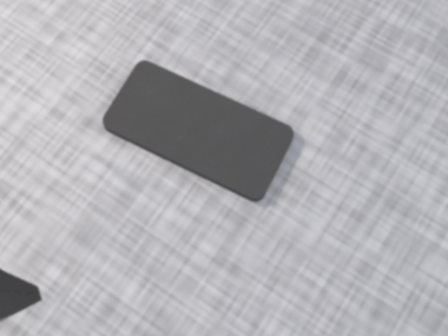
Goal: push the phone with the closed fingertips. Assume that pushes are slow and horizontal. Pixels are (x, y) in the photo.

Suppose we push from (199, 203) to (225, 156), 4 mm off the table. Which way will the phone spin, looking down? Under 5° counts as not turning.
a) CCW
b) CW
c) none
a
